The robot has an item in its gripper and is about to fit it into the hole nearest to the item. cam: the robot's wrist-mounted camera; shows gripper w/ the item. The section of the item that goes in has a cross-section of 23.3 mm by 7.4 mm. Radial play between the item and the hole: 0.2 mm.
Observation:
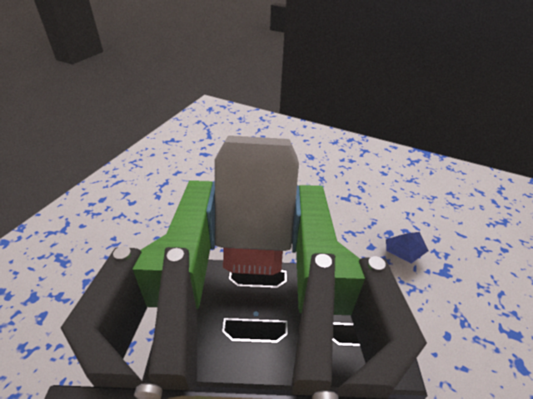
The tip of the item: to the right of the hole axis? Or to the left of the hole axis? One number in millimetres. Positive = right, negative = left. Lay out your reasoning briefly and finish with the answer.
Lower end at [252, 268], hole at [257, 278]
Gap along the axis ≈ 12.3 mm
Pushed straight in, it lands at [252, 286]
Its miss has a component of 5.6 px left
Scale that way ≈ 2.34 px/mm
Offset = 5.6 / 2.34 = 2.4 mm
Answer: -2.4
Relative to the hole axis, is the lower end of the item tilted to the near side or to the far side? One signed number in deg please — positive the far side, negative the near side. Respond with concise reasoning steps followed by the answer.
Lower end at [252, 268]
50 mm back along its center line: [258, 146]
If it were straight, that would be at [252, 168]
The difference has a component of 29.5 px to the far side
At about 1.78 px/mm, that's 29.5 / 1.78 = 16.6 mm
Its top leans asin(16.6 / 50) = 19° that way, so its lower end points to the near side
Answer: -19
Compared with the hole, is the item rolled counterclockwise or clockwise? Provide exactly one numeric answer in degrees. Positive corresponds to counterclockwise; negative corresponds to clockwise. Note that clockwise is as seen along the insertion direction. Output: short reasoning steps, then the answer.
Across its lower end, its midline runs from [223, 267] to [281, 270]
Matched to the hole, that would run from [223, 267] to [281, 270]
So it's rolled about 0°
Answer: 0
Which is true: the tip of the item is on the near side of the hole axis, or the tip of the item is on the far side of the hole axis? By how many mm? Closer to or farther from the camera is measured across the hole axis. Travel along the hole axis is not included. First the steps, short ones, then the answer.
Lower end at [252, 268], hole at [257, 278]
Gap along the axis ≈ 12.3 mm
Pushed straight in, it lands at [252, 286]
Its miss has a component of 8.6 px to the near side
Scale that way ≈ 1.97 px/mm
Offset = 8.6 / 1.97 = 4.4 mm
Answer: Near side, 4.4 mm
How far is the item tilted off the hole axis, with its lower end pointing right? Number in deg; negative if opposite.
-2
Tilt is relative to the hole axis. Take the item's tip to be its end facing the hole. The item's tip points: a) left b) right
a
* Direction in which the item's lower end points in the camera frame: [-0.05, 0.92, 0.38]
